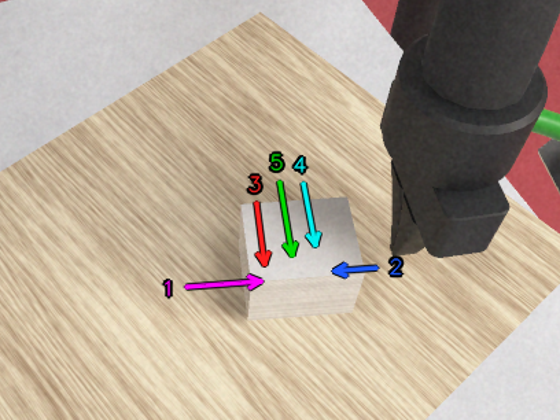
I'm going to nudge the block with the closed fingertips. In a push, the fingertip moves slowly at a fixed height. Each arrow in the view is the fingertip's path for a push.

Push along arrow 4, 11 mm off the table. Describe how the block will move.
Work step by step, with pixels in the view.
The push goes from [303, 183] to [315, 245].
In the view, it goes mostly down.
The center of mass is at [297, 259]. Projected to the push's height, it's at [295, 271].
The push's line passes right of the center of mass.
Pushing down, right of the center of mass, turns it clockwise.
Answer: It slides, and turns clockwise by about 15° (seen from above).
